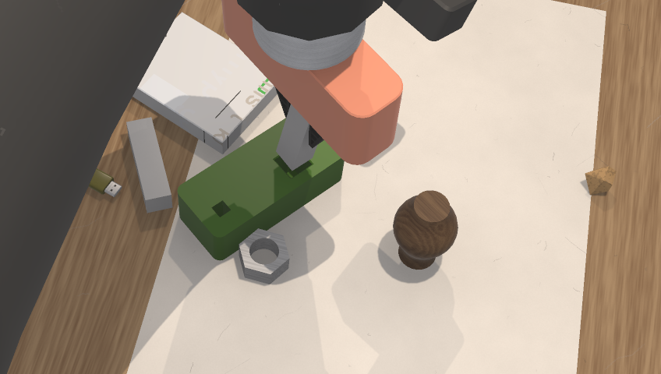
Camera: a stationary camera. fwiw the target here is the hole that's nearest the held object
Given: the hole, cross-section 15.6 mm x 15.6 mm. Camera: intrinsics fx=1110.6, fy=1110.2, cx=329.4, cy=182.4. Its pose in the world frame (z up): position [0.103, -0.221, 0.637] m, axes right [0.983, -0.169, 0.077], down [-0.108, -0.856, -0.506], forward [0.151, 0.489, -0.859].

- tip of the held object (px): (294, 154)
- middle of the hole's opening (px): (293, 161)
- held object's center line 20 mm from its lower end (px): (300, 137)
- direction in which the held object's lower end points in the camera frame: [-0.19, 0.45, 0.87]
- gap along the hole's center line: 7 mm
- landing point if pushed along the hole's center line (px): (293, 161)
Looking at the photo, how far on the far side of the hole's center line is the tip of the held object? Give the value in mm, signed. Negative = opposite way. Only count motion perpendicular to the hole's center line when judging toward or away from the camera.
0
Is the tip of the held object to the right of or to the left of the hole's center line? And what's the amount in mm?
0 mm
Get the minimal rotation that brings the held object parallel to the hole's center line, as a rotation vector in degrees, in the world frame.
[-4, -6, 0]
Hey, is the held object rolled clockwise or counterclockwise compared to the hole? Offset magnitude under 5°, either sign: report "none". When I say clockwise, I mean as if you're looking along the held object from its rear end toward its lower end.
none
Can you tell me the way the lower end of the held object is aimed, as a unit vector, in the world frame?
[-0.10, 0.08, -0.99]
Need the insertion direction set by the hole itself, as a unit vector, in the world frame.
[0.00, 0.00, -1.00]
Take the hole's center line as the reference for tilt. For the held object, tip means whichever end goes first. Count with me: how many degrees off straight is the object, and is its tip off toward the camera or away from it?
3 degrees, away from the camera.
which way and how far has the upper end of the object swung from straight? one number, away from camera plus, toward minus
-3°
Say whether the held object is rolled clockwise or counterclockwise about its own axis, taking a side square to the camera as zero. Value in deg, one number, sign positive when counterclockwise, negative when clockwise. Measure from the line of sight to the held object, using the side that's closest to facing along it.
-35
